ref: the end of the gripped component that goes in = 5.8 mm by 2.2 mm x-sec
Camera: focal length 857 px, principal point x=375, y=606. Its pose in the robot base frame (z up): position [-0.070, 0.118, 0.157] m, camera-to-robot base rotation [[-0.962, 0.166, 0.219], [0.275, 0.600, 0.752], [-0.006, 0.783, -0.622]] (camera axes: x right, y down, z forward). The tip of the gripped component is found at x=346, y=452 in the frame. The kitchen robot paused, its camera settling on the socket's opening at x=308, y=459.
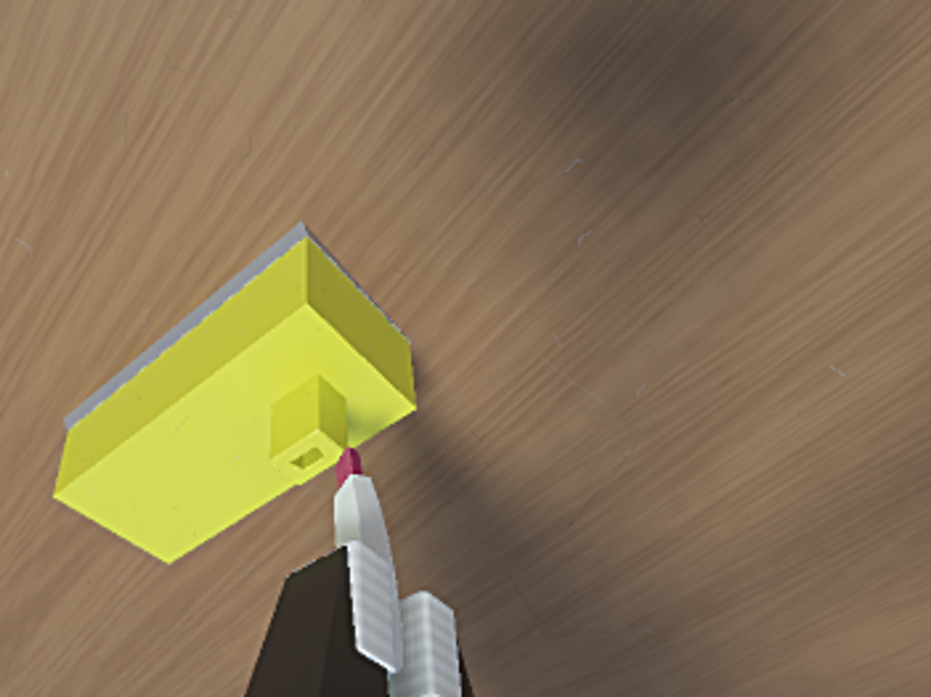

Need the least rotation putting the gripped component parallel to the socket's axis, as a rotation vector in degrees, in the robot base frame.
[9, 4, 0]

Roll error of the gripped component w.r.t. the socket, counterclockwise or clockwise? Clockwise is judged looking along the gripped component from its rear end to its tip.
Counterclockwise

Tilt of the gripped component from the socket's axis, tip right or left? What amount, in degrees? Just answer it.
Left, 6 degrees

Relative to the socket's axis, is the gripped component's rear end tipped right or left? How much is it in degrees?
Right, 6 degrees

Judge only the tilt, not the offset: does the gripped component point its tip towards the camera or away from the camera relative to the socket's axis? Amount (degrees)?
Towards, 7 degrees

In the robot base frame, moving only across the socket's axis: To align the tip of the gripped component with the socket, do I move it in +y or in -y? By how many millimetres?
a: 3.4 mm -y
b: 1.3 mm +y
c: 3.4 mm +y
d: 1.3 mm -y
c

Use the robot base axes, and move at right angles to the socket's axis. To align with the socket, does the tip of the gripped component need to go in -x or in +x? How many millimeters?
+x, 8.4 mm

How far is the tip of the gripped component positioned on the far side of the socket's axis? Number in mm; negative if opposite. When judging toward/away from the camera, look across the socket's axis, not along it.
-5.8

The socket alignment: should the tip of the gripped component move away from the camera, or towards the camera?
Away

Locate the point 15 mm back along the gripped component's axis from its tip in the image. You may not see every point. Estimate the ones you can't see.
x=358, y=522

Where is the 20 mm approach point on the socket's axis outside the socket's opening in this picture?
x=308, y=543

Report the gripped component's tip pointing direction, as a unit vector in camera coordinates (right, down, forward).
[-0.14, -0.88, 0.46]

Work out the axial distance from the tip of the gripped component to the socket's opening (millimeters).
4.1 mm

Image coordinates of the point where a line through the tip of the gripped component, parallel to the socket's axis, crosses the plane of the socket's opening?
x=346, y=436

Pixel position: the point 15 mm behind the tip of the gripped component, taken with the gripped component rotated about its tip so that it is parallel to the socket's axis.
x=348, y=516

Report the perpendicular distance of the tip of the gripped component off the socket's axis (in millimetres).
9.0 mm
